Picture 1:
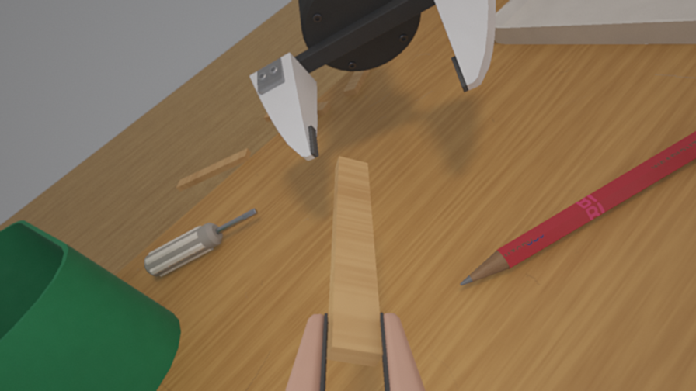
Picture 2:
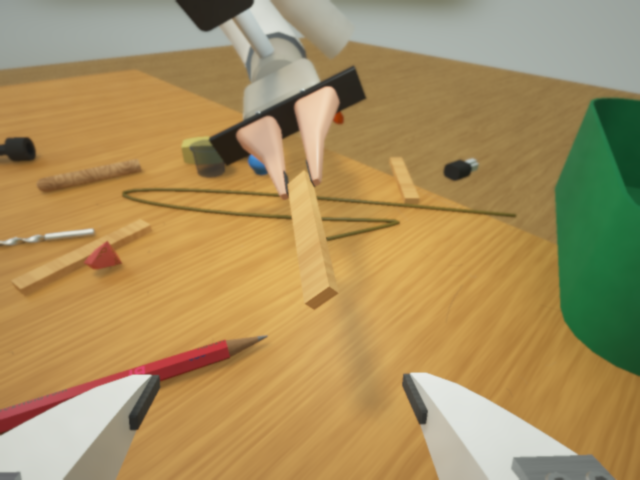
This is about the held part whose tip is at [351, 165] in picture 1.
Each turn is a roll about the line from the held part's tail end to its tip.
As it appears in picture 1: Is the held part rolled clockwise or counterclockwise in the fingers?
Clockwise
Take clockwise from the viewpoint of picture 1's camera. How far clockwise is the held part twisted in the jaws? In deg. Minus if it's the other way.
17.0
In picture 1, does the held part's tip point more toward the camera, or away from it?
Away
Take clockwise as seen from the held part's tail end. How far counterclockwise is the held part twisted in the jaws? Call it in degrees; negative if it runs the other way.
-17.0
